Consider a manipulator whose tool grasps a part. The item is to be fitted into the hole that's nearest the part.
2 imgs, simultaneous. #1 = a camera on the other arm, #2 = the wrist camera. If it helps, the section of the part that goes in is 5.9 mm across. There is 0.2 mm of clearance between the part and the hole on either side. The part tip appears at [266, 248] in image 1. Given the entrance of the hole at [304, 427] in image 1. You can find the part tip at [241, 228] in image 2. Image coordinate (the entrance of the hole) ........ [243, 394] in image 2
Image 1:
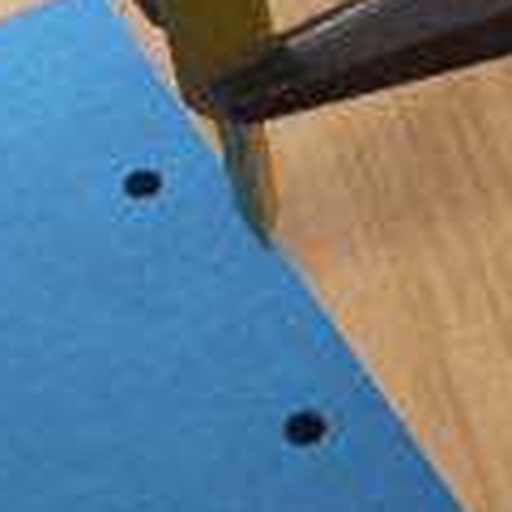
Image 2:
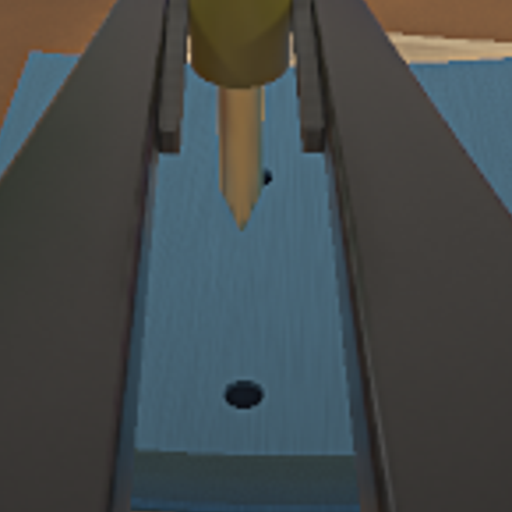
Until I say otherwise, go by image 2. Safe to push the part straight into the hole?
Yes. It's lined up and straight, so push it straight in.
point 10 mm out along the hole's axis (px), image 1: [296, 390]
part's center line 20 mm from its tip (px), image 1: [244, 148]
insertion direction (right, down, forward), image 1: [0.01, 0.56, 0.83]
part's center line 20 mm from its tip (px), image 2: [240, 128]
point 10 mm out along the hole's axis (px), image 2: [243, 361]
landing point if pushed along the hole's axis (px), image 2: [243, 394]
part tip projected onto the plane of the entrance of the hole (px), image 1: [304, 428]
